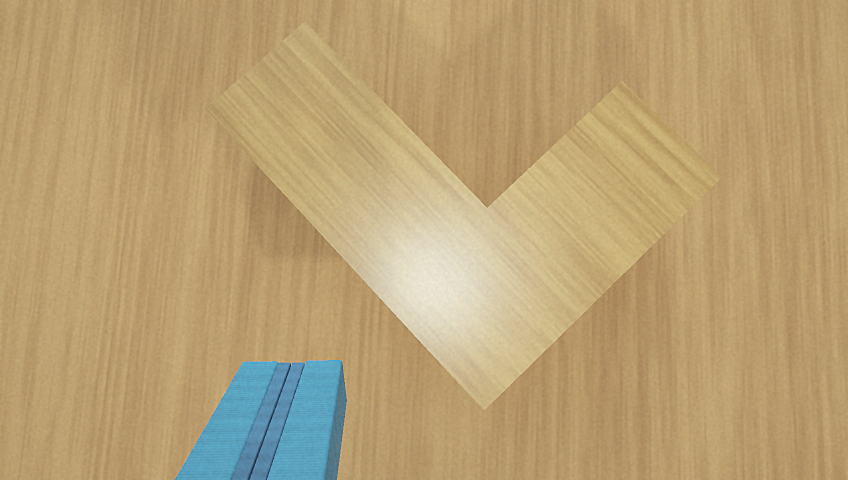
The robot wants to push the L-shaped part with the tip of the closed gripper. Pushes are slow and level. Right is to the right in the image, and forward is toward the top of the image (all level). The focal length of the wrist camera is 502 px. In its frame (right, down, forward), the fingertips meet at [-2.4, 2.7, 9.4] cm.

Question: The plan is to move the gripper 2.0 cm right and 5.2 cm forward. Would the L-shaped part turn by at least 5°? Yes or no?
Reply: Yes
